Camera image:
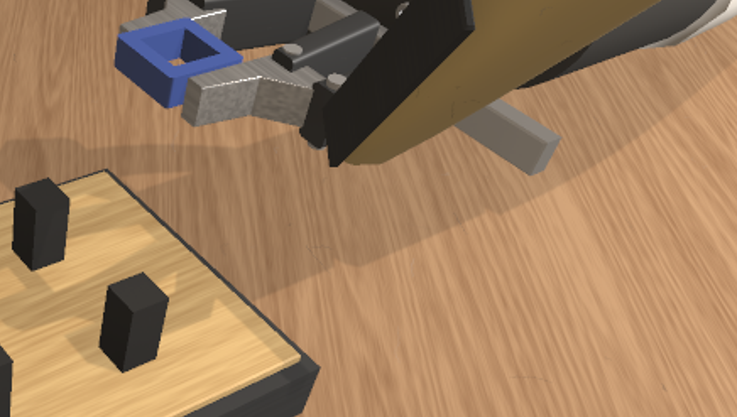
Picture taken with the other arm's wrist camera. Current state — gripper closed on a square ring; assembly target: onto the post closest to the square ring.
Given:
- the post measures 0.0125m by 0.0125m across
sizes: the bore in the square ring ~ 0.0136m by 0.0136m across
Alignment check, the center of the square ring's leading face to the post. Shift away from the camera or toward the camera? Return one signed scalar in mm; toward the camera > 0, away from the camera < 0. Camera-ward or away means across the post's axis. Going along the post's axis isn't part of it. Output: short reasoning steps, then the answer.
Leading end at (174, 77), post at (138, 291)
Gap along the axis ≈ 60.7 mm
Pushed straight on, it lands at (139, 268)
Its miss has a component of 23.4 px away from the camera
Scale that way ≈ 2.3 px/mm
Offset = 23.4 / 2.3 = 10.2 mm
Answer: 10.2
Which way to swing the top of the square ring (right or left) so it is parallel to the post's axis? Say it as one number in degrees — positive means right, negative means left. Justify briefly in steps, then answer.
Leading end at (174, 77)
10 mm back along its center line: (181, 38)
If it were straight, that would be at (181, 38)
The difference has a component of 0.0 px right
At about 4.29 px/mm, that's 0.0 / 4.29 = 0.0 mm
Its top leans asin(0.0 / 10) = 0° that way
Answer: 0
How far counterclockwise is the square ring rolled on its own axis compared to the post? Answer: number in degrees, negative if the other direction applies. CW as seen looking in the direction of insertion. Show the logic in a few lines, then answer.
Across its leading end, its midline runs from (138, 87) to (209, 67)
Matched to the post, that would run from (138, 87) to (209, 67)
So it's rolled about 0°
Answer: 0
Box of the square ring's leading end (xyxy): [111, 47, 237, 110]
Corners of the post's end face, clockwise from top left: (107, 285), (143, 271), (169, 297), (133, 312)
